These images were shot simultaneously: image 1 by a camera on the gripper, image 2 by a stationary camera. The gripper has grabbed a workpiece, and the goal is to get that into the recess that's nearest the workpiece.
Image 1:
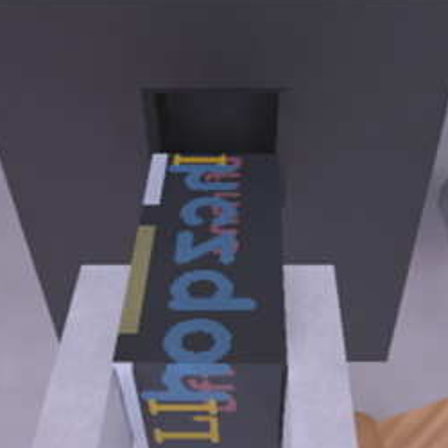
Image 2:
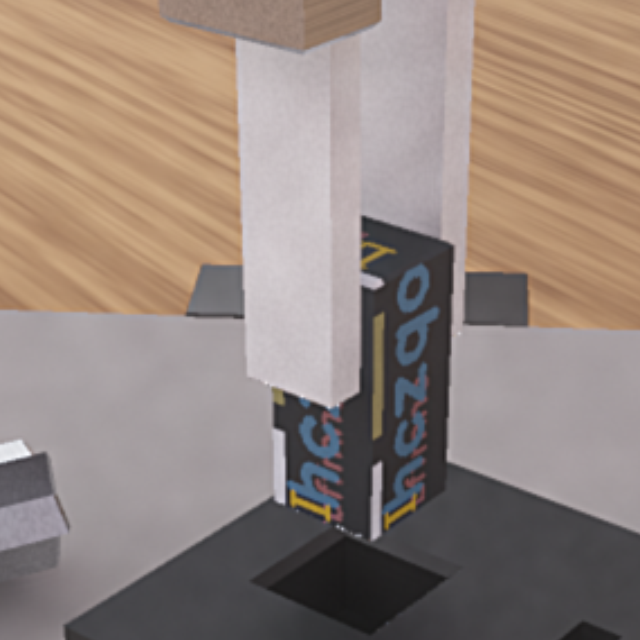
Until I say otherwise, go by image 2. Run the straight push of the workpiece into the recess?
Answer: Yes. It's lined up and straight, so guide it straight in.
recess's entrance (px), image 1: x=218, y=154
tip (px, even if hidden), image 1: x=218, y=202
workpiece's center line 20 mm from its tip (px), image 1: x=213, y=278
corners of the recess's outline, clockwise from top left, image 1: x=152, y=98, x=279, y=98, x=275, y=202, x=165, y=202
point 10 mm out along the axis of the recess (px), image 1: x=216, y=183
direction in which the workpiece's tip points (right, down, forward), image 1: [0.01, -0.73, 0.68]
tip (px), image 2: x=360, y=498
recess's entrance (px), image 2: x=356, y=574
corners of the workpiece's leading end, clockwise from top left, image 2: x=280, y=503, x=351, y=458, x=440, y=493, x=370, y=541
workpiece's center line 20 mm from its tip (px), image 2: x=361, y=396
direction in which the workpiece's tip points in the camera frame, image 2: [0.00, 0.83, 0.55]
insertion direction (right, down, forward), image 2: [0.00, 0.84, 0.55]
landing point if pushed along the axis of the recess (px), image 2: x=360, y=573
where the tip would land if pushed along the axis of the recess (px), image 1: x=221, y=156
